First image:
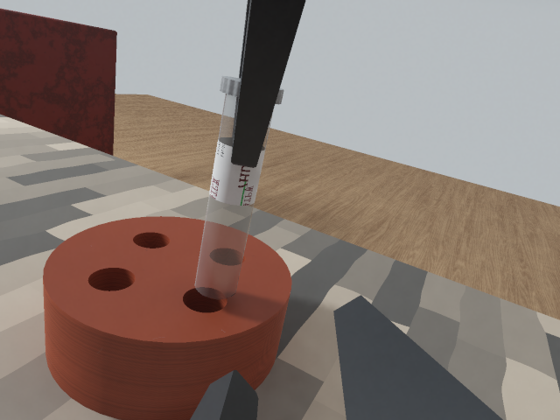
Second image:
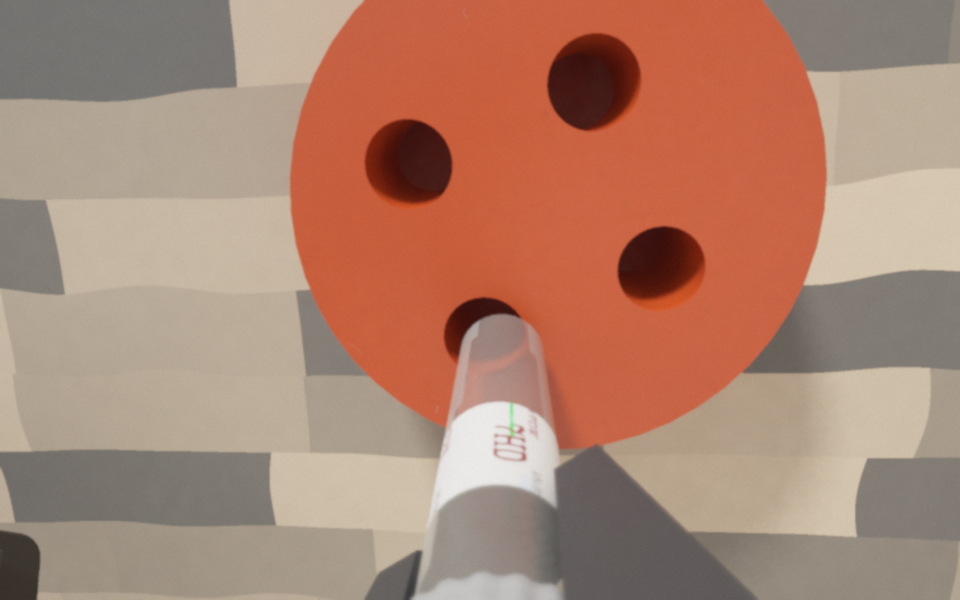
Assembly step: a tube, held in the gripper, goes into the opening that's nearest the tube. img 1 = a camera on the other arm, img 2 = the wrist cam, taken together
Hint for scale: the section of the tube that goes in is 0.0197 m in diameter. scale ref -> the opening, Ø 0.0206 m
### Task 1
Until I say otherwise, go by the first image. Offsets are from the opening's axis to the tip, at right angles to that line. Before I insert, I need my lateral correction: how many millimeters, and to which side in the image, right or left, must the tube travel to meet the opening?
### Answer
4 mm, left

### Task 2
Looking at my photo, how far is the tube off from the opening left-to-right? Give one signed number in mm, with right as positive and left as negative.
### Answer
+4 mm

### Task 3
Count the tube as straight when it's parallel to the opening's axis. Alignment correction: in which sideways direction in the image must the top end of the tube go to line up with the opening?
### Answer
Left

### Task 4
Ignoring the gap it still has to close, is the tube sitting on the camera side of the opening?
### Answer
No

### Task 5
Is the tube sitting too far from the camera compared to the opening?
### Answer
Yes

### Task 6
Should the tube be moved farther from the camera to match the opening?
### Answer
No
